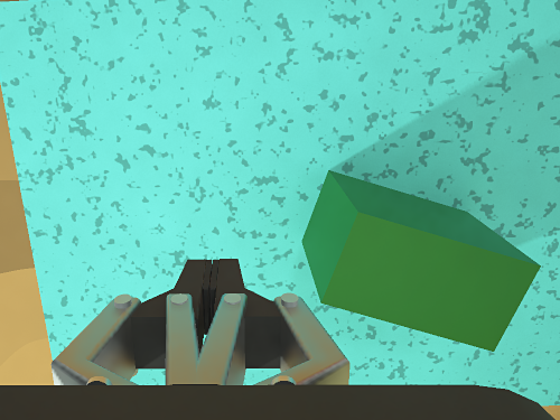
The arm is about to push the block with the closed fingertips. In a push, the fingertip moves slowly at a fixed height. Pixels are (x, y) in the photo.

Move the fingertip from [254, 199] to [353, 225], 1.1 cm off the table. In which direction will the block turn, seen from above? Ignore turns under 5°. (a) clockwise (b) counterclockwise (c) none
c
